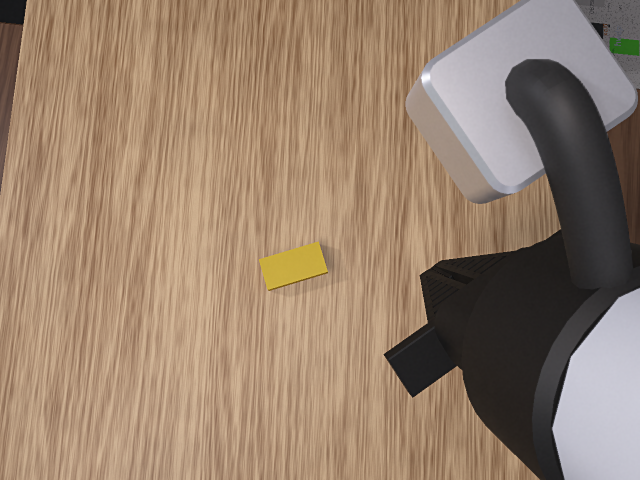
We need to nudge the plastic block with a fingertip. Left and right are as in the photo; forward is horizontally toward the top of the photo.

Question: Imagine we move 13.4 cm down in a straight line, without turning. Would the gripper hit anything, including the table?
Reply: Yes
